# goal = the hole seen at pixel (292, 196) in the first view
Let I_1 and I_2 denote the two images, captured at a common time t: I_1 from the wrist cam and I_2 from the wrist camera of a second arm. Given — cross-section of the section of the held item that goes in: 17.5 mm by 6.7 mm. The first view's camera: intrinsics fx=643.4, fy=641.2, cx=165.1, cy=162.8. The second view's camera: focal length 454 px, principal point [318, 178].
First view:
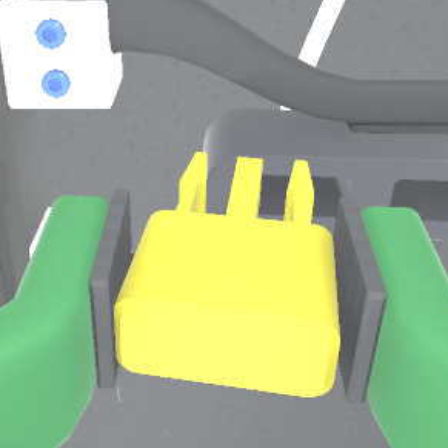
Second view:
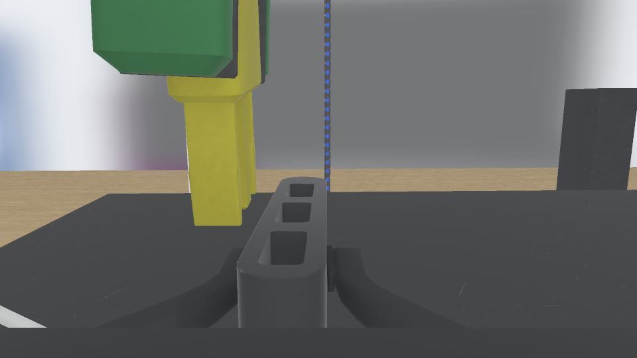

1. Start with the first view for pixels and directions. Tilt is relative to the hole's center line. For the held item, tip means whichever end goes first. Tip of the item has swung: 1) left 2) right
2
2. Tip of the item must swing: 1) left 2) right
1
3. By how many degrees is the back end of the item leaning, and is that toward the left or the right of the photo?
6.4°, toward the left.
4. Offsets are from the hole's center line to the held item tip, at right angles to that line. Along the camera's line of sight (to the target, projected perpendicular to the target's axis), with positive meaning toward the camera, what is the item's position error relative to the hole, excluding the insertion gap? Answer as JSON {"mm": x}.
{"mm": 9.6}
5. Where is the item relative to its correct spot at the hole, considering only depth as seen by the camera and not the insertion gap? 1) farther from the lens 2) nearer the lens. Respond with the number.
2
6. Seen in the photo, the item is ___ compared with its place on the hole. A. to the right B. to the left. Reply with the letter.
B
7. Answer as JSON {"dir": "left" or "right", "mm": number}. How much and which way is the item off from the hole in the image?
{"dir": "left", "mm": 6.0}
